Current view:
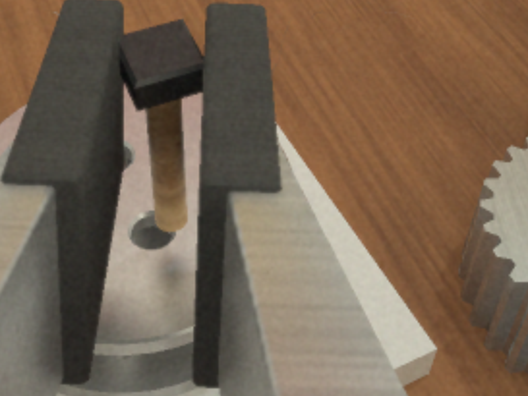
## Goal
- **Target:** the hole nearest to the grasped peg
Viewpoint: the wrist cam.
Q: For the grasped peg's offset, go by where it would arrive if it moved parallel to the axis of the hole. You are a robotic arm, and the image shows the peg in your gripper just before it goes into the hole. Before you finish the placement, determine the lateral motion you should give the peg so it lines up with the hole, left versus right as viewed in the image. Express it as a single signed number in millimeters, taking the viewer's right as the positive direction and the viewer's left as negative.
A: -2.7 mm

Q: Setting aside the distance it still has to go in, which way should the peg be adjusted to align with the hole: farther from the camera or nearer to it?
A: Farther

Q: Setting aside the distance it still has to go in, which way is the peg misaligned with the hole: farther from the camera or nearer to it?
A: Nearer

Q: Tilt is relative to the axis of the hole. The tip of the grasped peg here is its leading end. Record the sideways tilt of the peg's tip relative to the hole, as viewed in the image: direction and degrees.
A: Right, 2°
